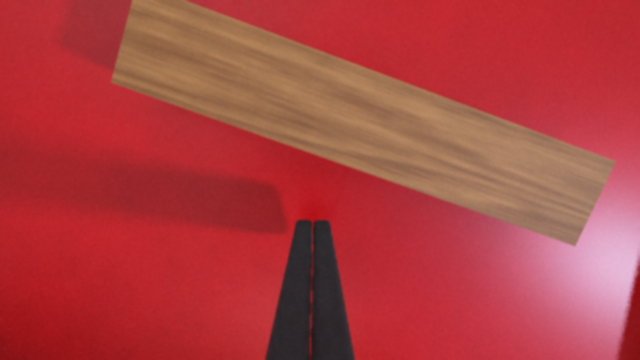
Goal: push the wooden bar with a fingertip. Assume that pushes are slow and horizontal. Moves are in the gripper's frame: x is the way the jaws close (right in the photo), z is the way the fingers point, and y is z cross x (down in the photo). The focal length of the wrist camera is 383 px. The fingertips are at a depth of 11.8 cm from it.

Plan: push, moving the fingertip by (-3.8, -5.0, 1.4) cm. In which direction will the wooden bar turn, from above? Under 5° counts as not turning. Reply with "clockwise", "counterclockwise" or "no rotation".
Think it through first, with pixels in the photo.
The push goes from (312, 239) to (182, 62).
In the photo, it goes mostly up.
The center of mass is at (363, 122).
The push's line passes left of the center of mass.
Pushing up, left of the center of mass, turns it clockwise.
Answer: clockwise

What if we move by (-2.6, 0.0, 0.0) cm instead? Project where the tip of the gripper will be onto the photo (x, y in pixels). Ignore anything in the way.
(226, 237)
